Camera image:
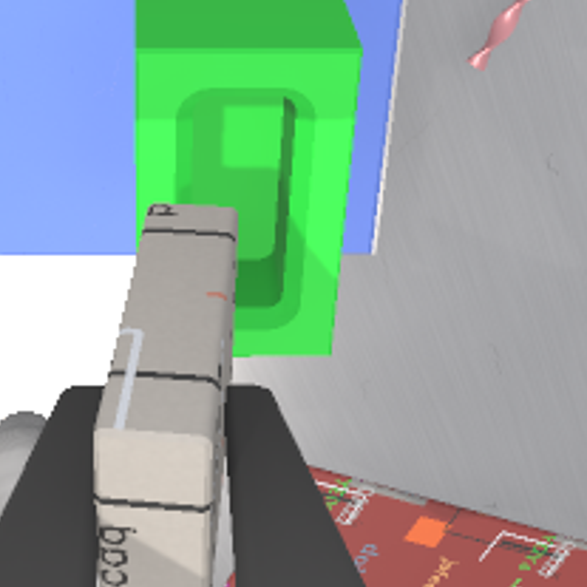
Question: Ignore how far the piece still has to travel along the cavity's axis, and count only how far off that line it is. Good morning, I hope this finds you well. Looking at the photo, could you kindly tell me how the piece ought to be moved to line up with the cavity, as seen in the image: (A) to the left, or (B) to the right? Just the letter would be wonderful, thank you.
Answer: B
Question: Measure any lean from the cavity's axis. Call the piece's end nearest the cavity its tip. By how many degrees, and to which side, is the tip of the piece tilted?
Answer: 8° to the right
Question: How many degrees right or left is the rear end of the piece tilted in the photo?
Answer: 8° left.
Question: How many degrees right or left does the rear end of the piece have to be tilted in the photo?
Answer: 8° right.
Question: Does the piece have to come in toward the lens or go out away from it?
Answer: in
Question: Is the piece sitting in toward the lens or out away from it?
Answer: out
